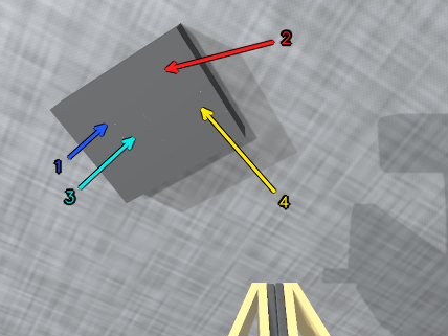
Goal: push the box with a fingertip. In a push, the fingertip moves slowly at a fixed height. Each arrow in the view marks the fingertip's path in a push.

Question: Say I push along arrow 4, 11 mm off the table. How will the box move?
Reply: It slides, and turns counterclockwise by about 20° (seen from above).
